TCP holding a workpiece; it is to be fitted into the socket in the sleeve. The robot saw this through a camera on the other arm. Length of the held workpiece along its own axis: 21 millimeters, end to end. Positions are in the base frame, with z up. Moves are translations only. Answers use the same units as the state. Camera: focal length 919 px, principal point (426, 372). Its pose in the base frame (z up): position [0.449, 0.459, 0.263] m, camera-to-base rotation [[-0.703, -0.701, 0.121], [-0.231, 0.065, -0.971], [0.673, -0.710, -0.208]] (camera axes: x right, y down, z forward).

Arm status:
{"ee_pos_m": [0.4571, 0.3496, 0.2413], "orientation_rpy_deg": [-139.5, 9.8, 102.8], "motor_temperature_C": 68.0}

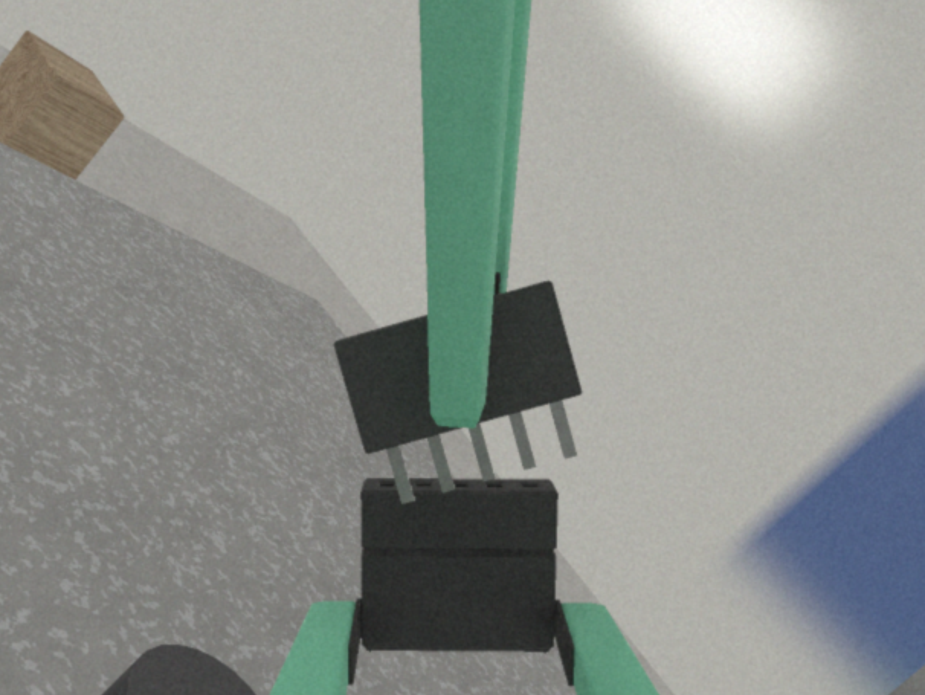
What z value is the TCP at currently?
0.2413 m
